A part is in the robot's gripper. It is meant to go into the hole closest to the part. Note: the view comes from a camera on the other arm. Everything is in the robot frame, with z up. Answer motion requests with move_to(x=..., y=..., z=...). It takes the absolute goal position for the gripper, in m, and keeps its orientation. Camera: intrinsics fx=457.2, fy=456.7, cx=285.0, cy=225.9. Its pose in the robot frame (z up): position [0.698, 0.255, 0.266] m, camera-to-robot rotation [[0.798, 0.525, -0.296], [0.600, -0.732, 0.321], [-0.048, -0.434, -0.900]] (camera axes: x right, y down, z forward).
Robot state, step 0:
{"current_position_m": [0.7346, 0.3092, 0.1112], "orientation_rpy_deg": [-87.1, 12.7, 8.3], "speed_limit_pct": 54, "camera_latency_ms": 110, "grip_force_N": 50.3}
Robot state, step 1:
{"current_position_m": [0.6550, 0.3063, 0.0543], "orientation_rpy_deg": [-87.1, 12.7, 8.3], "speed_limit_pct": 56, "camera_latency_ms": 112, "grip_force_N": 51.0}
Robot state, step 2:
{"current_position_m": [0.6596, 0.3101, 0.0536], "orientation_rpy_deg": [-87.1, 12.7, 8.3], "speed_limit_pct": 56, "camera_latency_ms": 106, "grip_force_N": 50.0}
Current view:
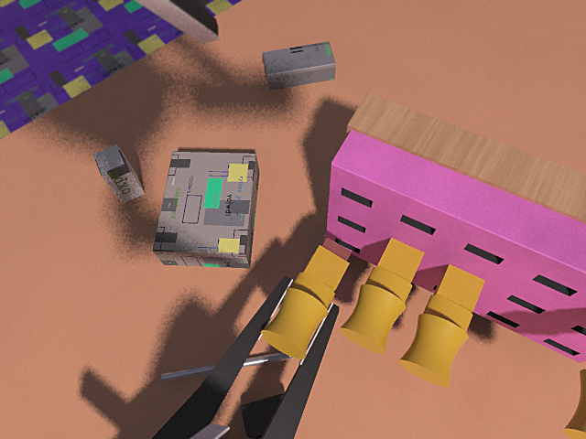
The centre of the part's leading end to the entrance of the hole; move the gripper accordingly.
move_to(x=0.6595, y=0.3221, z=0.0594)
